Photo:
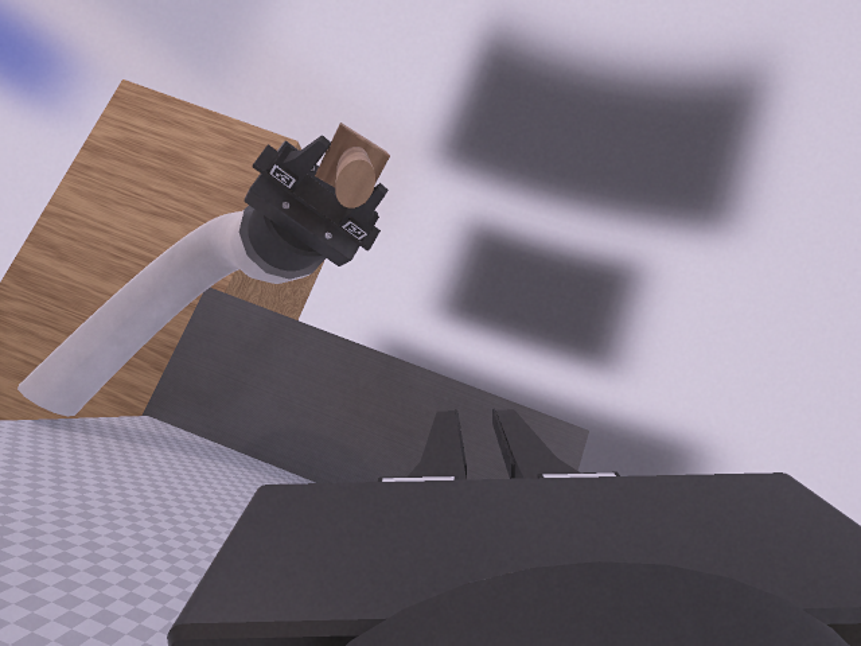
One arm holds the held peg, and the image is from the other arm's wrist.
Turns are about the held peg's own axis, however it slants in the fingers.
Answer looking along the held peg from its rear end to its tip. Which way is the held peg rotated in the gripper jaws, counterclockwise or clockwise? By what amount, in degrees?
9 deg clockwise

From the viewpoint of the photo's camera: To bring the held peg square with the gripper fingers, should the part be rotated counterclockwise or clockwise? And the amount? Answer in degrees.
9 deg clockwise
